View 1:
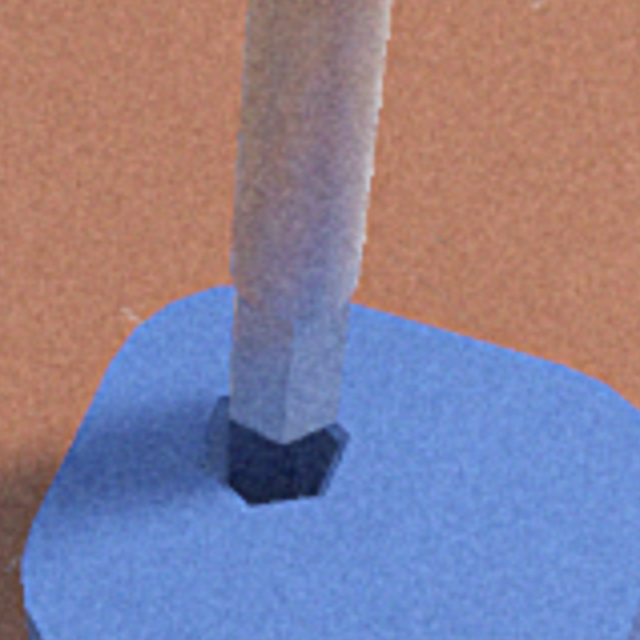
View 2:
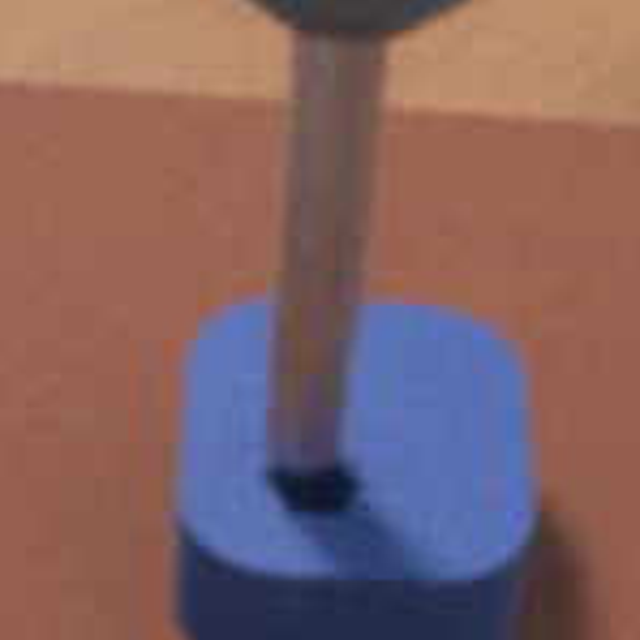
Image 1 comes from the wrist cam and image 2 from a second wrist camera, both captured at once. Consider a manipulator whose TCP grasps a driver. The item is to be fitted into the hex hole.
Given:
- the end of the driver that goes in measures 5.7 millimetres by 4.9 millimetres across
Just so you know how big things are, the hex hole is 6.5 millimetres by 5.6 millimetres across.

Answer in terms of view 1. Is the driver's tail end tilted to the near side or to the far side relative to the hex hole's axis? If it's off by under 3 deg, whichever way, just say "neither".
neither
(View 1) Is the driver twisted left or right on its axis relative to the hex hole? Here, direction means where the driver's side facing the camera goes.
right
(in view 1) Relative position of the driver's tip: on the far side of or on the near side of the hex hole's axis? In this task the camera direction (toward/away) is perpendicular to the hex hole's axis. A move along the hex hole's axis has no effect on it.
far side
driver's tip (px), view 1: x=282, y=398
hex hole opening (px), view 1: x=271, y=446
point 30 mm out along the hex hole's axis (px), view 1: x=277, y=13
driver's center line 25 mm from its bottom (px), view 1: x=315, y=43
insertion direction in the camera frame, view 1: [-0.07, 0.55, 0.83]
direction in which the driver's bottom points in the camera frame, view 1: [-0.11, 0.53, 0.84]
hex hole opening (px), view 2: x=315, y=479
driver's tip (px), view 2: x=304, y=449
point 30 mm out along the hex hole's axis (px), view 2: x=350, y=130
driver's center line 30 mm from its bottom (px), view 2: x=337, y=77
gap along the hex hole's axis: 2.7 mm
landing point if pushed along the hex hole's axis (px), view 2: x=301, y=476
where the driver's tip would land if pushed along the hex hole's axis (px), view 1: x=282, y=431
